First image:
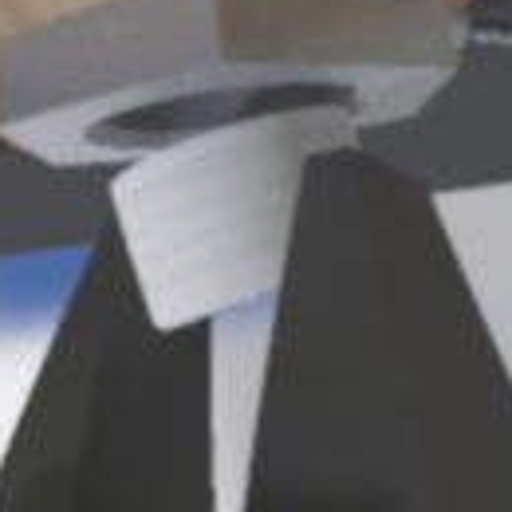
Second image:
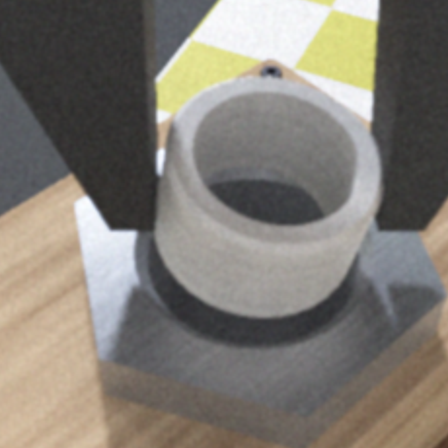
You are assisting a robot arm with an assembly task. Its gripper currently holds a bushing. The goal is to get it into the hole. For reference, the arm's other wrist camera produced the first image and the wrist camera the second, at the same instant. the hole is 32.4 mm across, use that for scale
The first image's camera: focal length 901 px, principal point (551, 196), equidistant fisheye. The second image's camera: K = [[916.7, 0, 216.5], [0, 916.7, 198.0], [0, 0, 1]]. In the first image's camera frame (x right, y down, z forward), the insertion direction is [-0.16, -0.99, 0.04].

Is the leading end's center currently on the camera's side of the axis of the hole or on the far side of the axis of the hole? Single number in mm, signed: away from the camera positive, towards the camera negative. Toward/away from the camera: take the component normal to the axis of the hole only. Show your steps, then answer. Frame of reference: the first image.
The first image: leading end at (229, 151), hole at (229, 120)
The second image: leading end at (254, 227), hole at (253, 247)
Let g be the gap along the axis, d the offset away from the first image's camera, and s the offset to the right in the first image
s ≈ -0.4 mm
In the first image it looks 3.7 mm out along the axis: 0.98 g + 0.18 d = 3.7
In the second image it looks 0.0 mm across the axis (right is positive): -0.7 d + 0.71 s = 0.0
Solving: g = 3.9 mm, d = -0.4 mm
So: -0.4

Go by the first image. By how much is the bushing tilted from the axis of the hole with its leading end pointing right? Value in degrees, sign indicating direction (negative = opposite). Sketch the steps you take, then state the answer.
Leading end at (229, 151)
10 mm back along its center line: (255, 230)
If it were straight, that would be at (241, 234)
The difference has a component of 14.6 px right
At about 8.29 px/mm, that's 14.6 / 8.29 = 1.8 mm
Its back end leans asin(1.8 / 10) = 10° that way, so its leading end points left
So: -10

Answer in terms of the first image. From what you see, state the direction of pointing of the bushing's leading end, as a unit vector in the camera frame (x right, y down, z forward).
[-0.33, -0.94, 0.01]

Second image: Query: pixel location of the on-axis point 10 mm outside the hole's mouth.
(255, 203)

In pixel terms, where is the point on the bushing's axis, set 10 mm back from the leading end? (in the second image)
(266, 188)

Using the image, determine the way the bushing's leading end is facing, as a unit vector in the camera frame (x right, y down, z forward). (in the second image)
[-0.14, 0.58, 0.80]

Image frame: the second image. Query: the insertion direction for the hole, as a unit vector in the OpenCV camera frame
[0.00, 0.67, 0.74]

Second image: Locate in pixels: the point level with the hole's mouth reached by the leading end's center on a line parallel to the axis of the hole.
(253, 244)

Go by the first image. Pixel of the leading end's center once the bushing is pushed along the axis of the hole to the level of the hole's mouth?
(226, 120)

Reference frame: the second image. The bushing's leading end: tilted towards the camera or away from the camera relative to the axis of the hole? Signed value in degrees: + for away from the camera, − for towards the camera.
6

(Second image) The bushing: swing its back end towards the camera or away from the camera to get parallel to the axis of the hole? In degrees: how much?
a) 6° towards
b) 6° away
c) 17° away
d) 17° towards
b

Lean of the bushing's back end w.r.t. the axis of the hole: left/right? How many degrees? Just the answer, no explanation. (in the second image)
8° right

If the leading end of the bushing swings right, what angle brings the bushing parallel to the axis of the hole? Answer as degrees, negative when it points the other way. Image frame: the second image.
8
